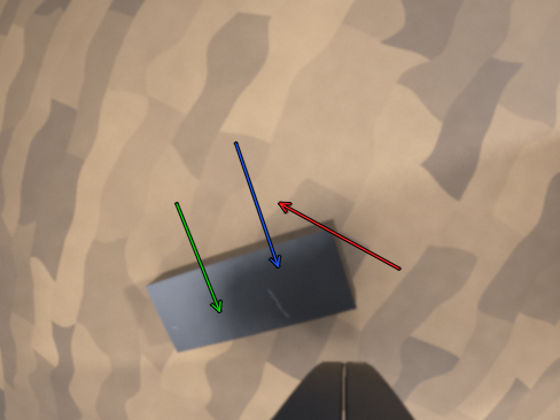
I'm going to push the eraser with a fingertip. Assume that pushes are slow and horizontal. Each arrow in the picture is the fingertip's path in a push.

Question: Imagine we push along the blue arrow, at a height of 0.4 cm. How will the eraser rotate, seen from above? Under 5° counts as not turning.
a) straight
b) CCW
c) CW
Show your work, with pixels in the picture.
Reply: The push goes from (235, 143) to (278, 266).
In the picture, it goes mostly down.
The center of mass is at (249, 289).
The push's line passes right of the center of mass.
Pushing down, right of the center of mass, turns it clockwise.
Answer: c
